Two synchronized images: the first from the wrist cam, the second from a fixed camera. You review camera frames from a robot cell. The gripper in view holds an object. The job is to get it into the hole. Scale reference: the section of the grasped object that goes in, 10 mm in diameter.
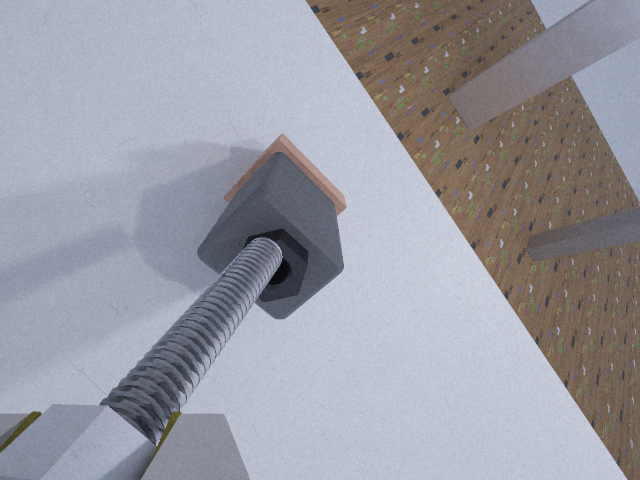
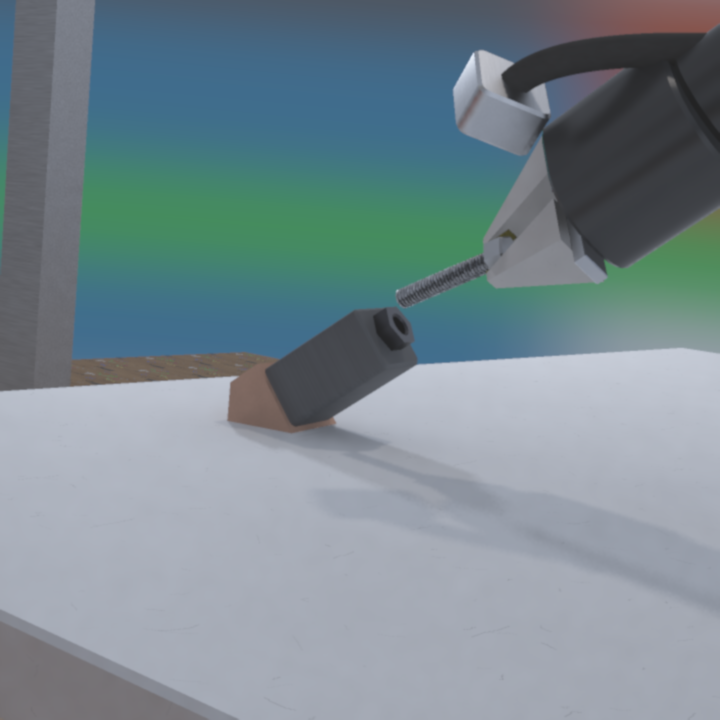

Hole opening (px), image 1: (271, 272)
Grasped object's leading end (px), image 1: (265, 253)
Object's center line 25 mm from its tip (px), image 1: (220, 309)
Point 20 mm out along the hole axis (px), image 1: (262, 311)
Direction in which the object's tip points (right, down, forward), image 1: [0.24, -0.43, 0.87]
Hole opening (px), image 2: (400, 324)
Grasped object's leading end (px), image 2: (401, 299)
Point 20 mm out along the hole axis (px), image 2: (432, 303)
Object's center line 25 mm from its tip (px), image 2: (442, 281)
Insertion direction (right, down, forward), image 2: [-0.75, 0.48, 0.45]
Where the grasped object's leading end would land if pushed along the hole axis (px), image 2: (385, 310)
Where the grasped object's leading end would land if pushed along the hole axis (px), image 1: (270, 237)
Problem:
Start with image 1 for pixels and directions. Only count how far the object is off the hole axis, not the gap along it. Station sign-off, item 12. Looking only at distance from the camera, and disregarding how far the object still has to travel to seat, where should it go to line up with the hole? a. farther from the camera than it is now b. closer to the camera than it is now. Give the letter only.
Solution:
a
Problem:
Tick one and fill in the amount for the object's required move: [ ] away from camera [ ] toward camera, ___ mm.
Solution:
Away from camera, 11.4 mm
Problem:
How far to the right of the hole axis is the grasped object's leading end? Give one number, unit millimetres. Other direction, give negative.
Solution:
-3.0
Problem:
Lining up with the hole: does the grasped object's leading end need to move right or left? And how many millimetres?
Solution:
Right, 3.0 mm
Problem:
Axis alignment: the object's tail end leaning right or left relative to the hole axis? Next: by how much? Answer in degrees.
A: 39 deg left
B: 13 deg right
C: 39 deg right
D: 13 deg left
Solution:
D
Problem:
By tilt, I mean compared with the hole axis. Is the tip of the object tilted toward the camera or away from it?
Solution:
toward
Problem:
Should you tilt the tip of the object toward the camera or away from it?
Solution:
away
